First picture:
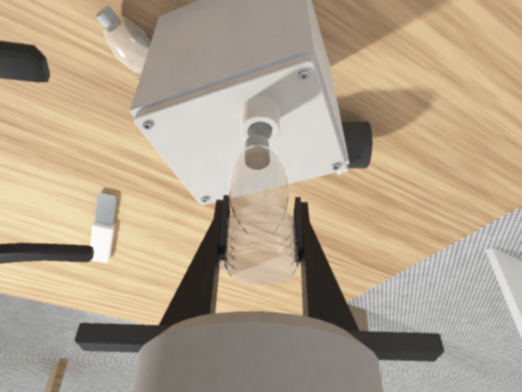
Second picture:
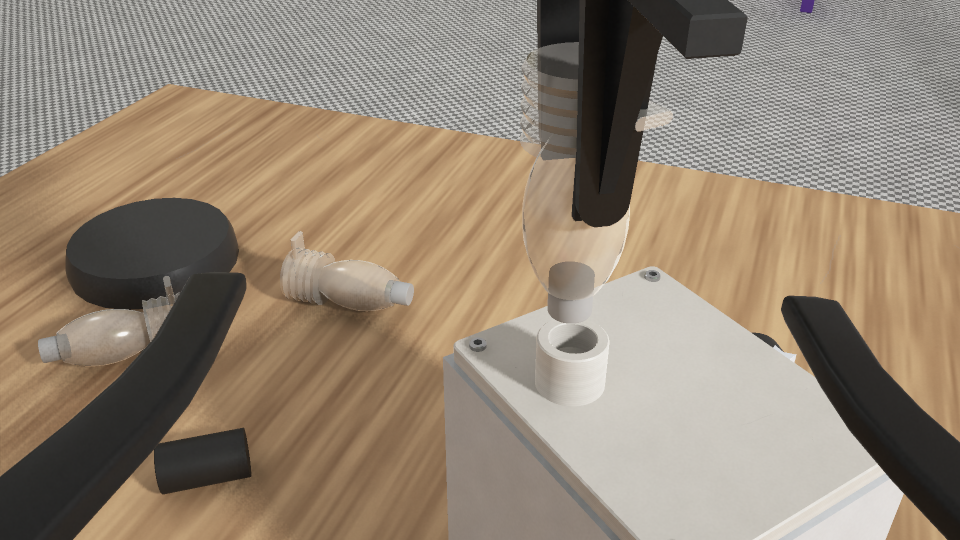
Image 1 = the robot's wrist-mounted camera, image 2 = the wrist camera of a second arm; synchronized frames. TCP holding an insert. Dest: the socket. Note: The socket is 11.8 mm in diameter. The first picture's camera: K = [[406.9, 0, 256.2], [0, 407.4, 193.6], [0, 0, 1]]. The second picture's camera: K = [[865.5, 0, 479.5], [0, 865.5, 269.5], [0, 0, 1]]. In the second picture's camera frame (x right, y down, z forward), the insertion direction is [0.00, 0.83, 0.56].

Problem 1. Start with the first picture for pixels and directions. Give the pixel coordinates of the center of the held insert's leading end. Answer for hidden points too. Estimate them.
(256, 143)
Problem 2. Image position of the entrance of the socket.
(260, 131)
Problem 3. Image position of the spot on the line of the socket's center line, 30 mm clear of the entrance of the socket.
(260, 182)
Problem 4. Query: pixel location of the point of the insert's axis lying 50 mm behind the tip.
(260, 241)
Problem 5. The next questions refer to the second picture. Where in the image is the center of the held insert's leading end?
(569, 311)
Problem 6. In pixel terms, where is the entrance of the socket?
(573, 337)
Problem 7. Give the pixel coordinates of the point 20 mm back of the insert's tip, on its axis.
(573, 238)
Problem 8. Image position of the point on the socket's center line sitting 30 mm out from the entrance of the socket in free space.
(581, 233)
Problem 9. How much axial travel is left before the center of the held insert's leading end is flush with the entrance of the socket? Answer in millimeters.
9.6 mm
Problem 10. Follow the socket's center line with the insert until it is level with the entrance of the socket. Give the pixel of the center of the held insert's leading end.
(567, 342)
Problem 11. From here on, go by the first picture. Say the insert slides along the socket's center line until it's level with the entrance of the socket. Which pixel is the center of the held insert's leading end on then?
(256, 128)
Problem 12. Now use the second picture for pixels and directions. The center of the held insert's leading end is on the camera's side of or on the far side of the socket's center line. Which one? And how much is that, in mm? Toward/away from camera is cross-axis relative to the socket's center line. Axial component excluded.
Camera's side, 2.2 mm
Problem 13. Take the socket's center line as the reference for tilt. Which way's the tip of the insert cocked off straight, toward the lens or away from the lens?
Toward
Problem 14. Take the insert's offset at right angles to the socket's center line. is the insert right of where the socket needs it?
no
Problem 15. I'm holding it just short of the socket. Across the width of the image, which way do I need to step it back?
To the right.
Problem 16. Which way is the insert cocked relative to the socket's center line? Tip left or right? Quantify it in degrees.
0°
